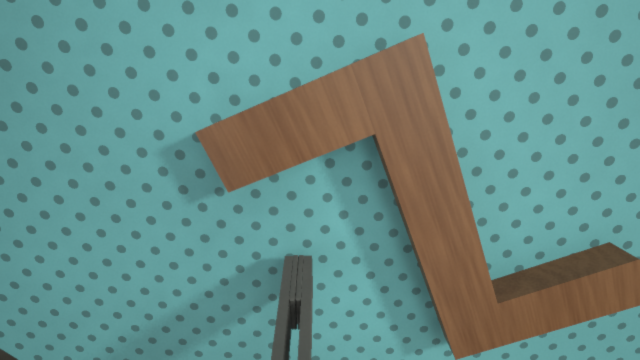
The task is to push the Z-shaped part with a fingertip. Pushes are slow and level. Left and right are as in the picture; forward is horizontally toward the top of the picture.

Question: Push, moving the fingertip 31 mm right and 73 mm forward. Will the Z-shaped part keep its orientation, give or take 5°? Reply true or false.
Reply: false

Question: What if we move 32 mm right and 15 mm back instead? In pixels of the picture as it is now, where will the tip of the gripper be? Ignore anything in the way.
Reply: (379, 300)
